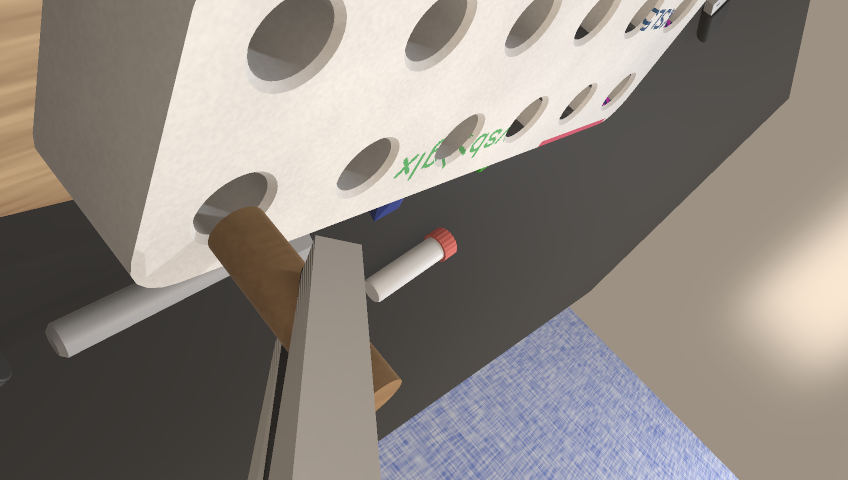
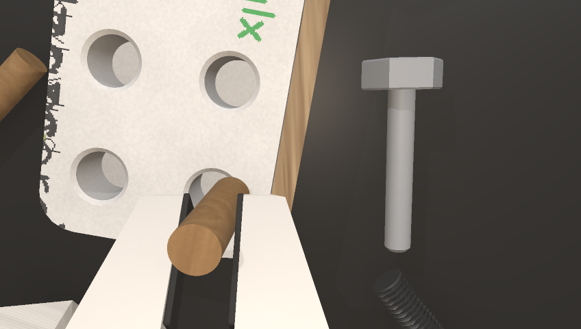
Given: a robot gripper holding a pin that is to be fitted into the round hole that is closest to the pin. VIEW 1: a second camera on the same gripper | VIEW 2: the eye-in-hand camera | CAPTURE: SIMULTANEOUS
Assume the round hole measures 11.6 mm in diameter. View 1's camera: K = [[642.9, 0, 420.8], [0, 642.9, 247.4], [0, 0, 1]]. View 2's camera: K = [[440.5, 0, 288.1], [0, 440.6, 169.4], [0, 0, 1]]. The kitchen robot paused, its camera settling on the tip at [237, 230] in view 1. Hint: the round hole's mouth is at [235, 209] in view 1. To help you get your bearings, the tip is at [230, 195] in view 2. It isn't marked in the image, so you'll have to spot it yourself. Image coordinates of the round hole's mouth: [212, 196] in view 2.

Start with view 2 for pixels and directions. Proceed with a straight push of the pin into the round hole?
Not yet. Tilt the pin's tail end 2.7 degrees right and 2.9 degrees up in the image, pivoting on its tip. Shift the pin 4.4 mm left. Then slide it straight in.
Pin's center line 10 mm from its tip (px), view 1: [277, 280]
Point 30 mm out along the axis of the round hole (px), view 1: [378, 378]
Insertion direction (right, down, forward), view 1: [-0.66, -0.71, 0.27]
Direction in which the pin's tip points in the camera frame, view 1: [-0.64, -0.70, 0.33]
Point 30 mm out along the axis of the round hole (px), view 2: [178, 239]
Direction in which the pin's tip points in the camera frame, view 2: [0.06, -0.23, 0.97]
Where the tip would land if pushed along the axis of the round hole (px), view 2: [231, 195]
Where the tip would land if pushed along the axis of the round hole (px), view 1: [235, 227]

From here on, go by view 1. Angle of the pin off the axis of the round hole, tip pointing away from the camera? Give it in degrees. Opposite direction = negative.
3.8
